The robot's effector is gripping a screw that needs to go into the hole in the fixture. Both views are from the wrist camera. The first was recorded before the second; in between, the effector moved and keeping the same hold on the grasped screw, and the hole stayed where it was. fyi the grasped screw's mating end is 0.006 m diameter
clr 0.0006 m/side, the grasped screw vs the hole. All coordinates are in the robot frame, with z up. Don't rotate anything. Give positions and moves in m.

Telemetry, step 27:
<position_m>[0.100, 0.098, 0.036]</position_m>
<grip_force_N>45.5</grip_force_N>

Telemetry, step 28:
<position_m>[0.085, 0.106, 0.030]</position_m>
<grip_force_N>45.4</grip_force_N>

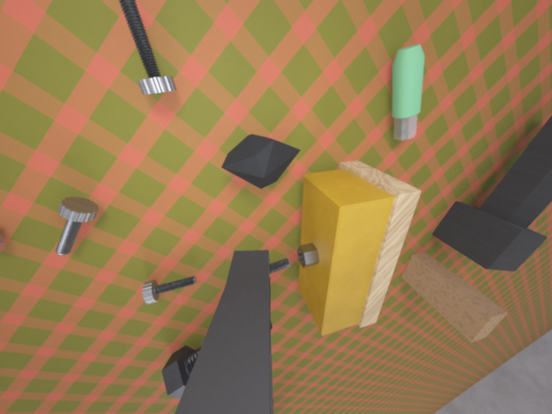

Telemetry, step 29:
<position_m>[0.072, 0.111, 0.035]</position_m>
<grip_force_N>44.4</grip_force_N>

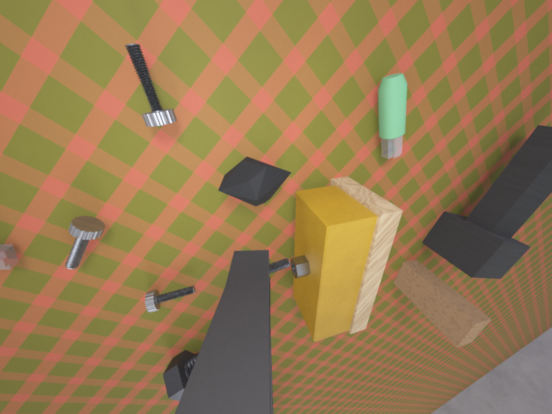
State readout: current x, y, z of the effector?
[0.072, 0.111, 0.035]
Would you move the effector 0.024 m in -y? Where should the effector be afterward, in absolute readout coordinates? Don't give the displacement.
[0.072, 0.087, 0.035]
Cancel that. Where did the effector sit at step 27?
[0.100, 0.098, 0.036]
